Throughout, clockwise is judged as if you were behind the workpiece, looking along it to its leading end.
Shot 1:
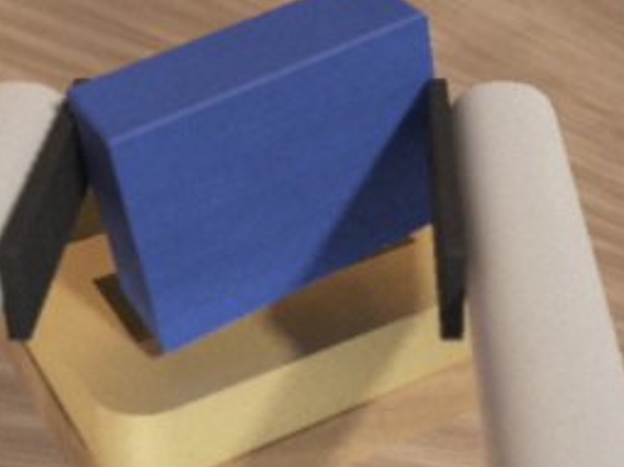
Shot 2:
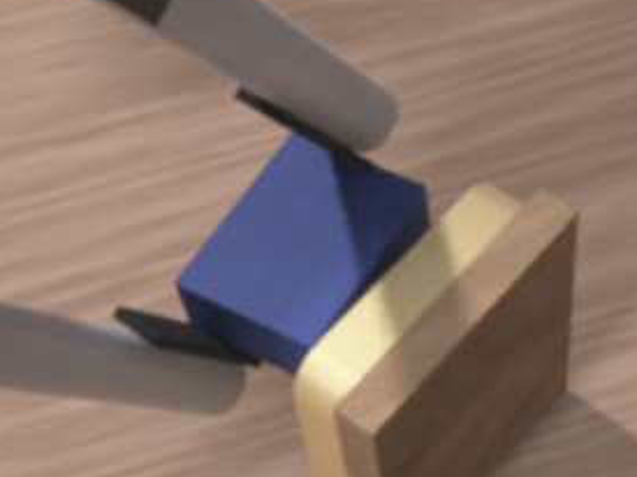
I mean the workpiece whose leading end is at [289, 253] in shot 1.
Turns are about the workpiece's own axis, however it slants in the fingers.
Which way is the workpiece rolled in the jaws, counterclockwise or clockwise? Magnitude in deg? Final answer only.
Counterclockwise, 31°
